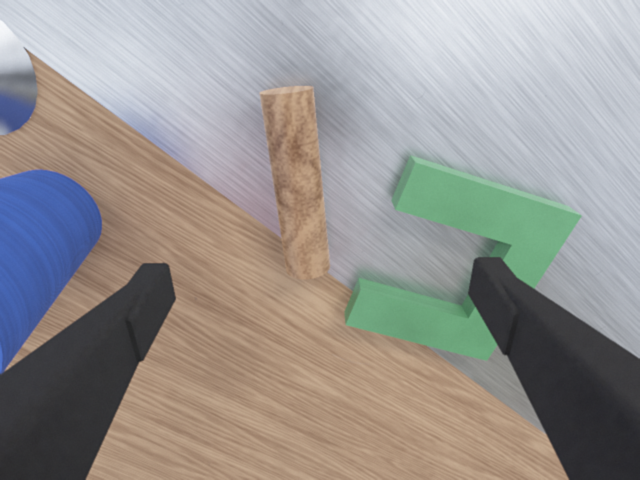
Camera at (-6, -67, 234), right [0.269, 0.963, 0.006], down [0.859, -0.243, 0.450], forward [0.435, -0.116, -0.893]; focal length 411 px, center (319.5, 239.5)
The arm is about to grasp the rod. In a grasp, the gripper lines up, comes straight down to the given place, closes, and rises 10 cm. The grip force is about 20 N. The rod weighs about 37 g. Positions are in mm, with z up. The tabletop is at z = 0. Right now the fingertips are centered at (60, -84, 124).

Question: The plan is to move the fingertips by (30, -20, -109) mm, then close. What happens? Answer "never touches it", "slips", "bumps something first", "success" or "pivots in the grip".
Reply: success

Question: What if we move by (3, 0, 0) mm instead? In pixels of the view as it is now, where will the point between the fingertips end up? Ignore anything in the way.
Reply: (324, 287)
